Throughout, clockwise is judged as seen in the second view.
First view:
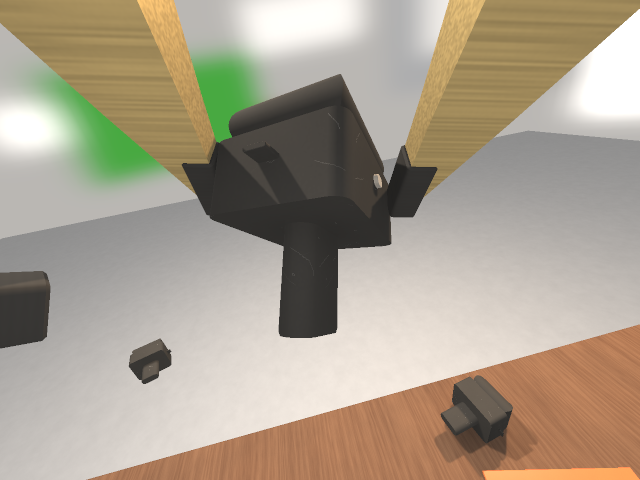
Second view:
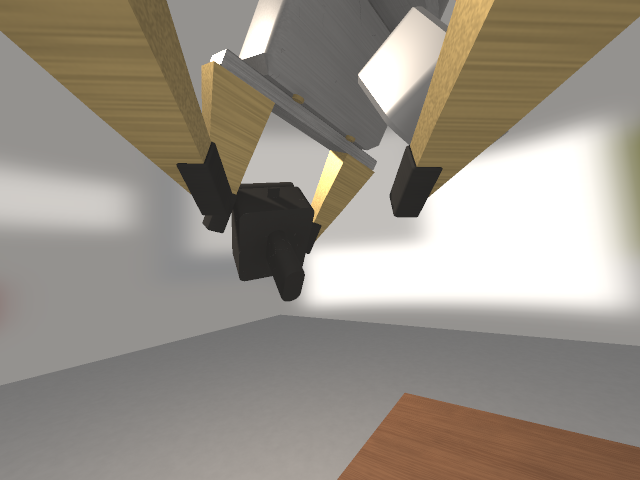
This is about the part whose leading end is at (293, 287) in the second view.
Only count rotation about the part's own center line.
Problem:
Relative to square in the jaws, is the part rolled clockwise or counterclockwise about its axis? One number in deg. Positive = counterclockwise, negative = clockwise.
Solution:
27
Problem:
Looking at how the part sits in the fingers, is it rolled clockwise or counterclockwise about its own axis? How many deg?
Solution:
Counterclockwise, 27 deg
